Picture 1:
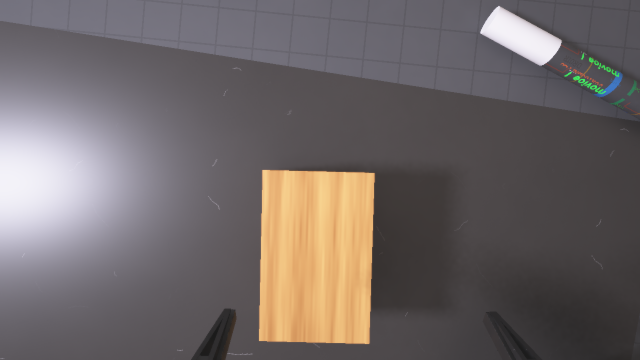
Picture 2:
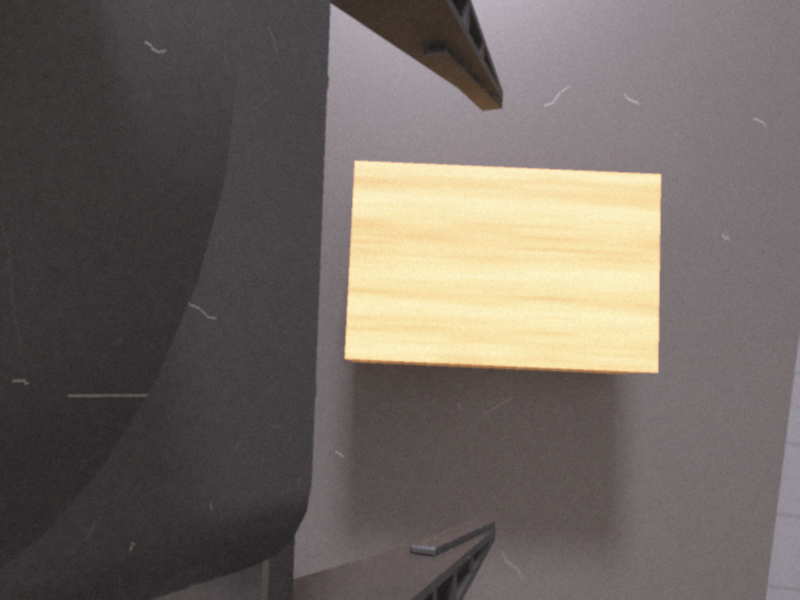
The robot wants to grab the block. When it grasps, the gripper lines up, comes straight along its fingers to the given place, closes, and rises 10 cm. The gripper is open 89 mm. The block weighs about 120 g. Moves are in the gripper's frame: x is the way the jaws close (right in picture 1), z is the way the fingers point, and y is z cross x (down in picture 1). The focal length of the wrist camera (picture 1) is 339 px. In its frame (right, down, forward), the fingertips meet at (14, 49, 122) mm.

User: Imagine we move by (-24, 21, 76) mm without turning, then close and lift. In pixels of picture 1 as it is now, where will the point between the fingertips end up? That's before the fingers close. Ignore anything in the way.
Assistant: (302, 236)

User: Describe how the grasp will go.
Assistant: It's held firmly, and lifts cleanly.
